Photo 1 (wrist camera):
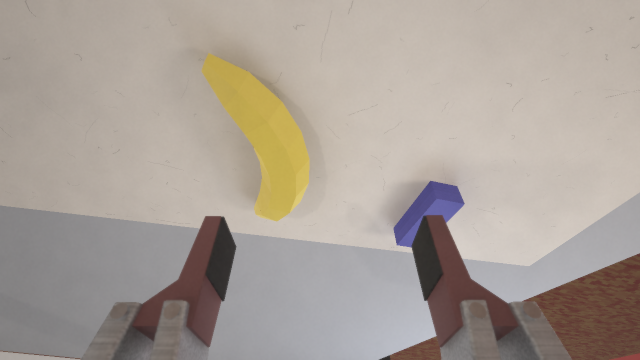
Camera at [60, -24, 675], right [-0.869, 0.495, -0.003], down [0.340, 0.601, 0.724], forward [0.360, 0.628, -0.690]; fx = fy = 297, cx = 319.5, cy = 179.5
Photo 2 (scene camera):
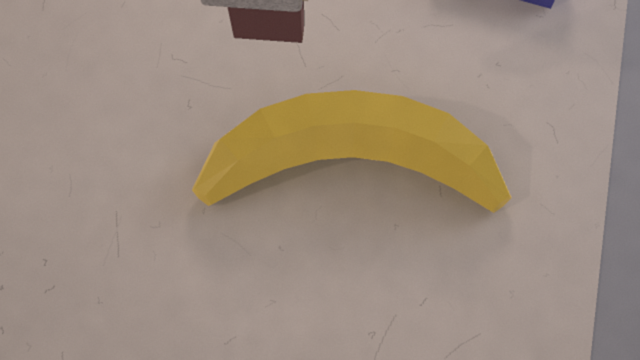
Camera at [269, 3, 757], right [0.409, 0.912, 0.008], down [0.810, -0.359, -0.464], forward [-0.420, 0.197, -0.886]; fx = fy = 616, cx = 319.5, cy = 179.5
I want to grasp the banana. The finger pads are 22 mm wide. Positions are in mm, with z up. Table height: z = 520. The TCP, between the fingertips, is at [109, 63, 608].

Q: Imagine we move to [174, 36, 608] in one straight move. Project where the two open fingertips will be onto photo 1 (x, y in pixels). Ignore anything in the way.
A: [68, 243] and [244, 242]

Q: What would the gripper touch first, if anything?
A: Nothing

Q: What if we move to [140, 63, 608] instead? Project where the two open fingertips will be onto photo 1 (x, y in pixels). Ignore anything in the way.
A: [175, 252] and [344, 251]

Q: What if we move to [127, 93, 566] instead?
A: [256, 203] and [384, 203]

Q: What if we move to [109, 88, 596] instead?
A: [271, 235] and [426, 235]

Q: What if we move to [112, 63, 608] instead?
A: [224, 234] and [408, 233]

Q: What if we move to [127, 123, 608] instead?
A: [278, 294] and [414, 294]

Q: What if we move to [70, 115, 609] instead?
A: [371, 267] and [533, 266]

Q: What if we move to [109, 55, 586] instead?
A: [228, 180] and [399, 179]

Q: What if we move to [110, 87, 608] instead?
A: [264, 259] and [428, 259]
